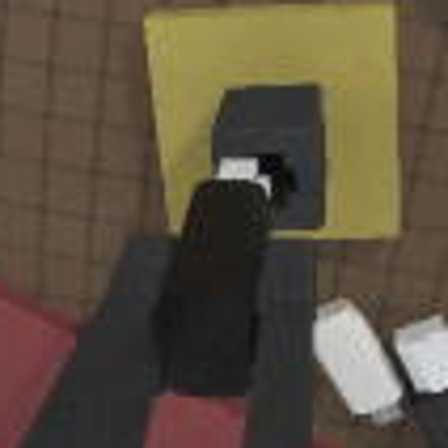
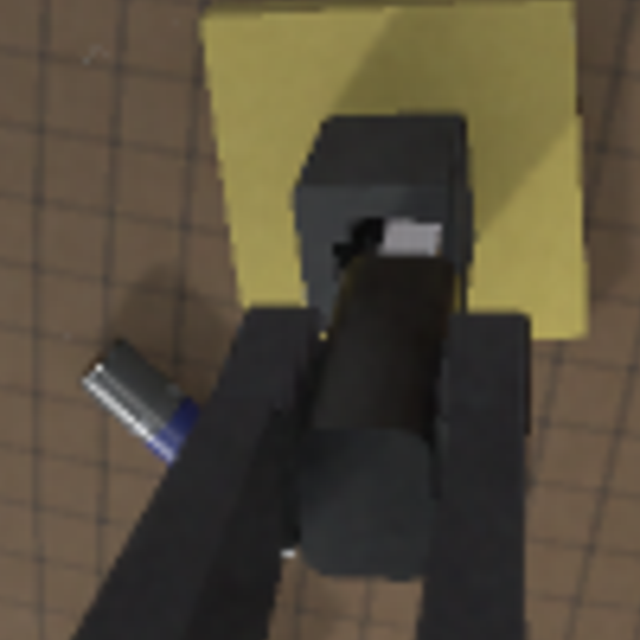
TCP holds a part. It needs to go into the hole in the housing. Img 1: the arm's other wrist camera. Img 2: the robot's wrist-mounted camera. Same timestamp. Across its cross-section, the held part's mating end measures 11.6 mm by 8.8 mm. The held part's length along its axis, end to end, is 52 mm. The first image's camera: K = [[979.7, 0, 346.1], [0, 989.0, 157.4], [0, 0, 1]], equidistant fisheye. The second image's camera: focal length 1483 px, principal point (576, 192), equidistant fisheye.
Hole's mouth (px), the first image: (267, 182)
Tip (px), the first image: (240, 187)
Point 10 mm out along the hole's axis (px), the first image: (263, 206)
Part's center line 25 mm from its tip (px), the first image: (226, 254)
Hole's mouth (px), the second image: (378, 260)
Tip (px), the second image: (416, 262)
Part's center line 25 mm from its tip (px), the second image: (394, 364)
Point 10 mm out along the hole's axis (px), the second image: (368, 297)
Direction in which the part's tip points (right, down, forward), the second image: [0.00, -0.41, 0.91]
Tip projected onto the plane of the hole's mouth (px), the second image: (417, 257)
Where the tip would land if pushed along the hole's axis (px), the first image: (241, 184)
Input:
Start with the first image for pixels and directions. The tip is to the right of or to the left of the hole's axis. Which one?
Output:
Left
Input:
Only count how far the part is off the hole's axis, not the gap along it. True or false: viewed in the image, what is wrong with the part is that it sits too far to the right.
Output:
False
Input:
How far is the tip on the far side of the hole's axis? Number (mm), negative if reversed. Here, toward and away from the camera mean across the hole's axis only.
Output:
1.5
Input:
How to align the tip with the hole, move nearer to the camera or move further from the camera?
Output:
Nearer
